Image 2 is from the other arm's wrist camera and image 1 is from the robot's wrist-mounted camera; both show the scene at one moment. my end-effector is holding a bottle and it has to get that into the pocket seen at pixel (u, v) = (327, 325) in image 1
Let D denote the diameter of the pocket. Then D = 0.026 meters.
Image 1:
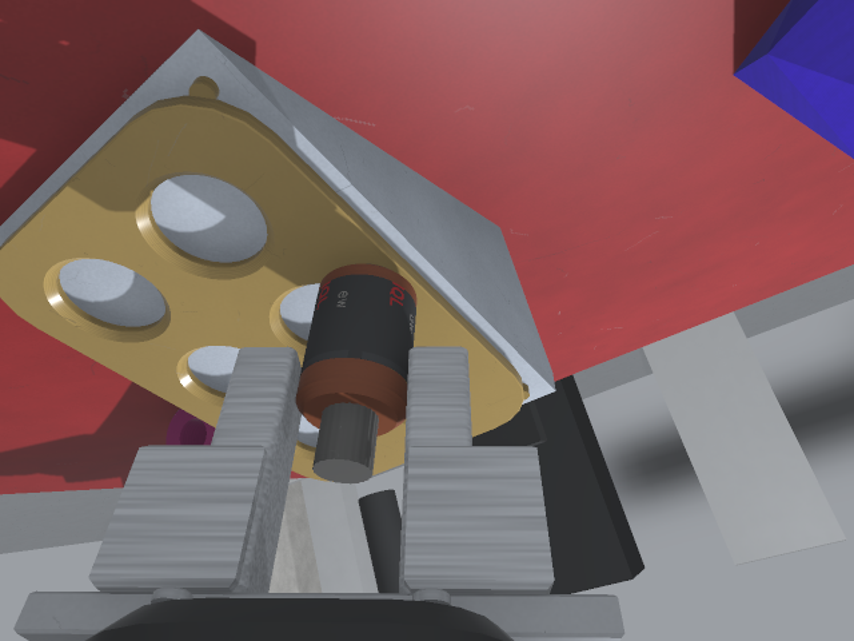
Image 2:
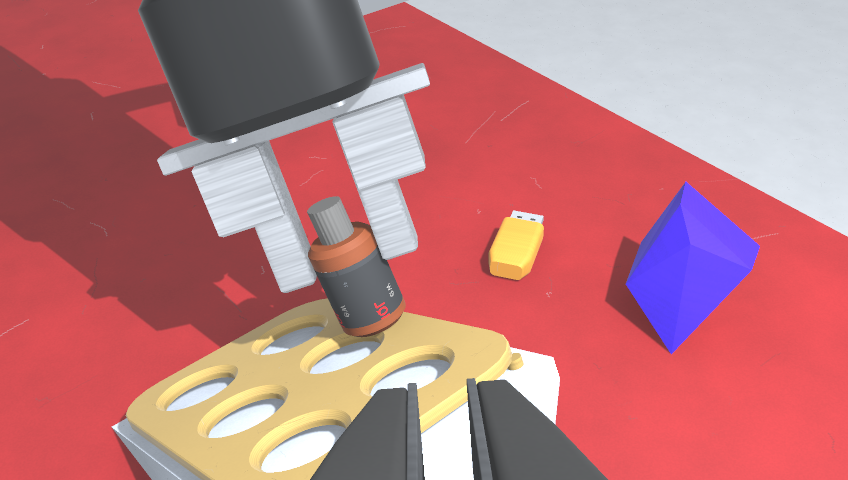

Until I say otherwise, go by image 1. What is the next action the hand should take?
Swing the bottle's rear end 6.3° toward the camera, pivoting on its leading end. Shift the bottle 9 mm left and 16 mm away from the camera. Then guide it straight in.
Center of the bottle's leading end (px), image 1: (368, 291)
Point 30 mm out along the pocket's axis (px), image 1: (310, 423)
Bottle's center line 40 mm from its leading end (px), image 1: (346, 443)
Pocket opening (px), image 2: (342, 350)
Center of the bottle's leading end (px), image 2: (376, 320)
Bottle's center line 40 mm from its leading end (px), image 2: (330, 220)
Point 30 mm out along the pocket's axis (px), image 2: (310, 269)
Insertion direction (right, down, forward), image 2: [0.32, 0.90, 0.28]
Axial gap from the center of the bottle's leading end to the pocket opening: 1 mm
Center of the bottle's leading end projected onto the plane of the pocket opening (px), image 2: (377, 323)
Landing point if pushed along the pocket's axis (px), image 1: (369, 287)
